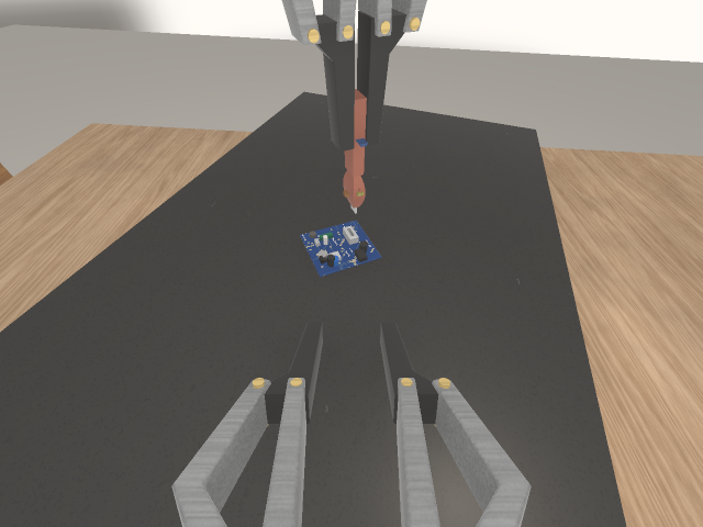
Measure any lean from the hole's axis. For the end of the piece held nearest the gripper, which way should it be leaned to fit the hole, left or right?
right

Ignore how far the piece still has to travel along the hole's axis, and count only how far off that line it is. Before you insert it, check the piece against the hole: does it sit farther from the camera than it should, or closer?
Closer

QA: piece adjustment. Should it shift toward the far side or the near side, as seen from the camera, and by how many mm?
Far side, 4.2 mm

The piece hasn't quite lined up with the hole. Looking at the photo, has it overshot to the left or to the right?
It has overshot to the right.

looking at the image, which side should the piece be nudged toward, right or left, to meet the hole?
left

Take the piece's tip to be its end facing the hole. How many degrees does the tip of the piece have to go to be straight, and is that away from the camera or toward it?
2°, toward the camera
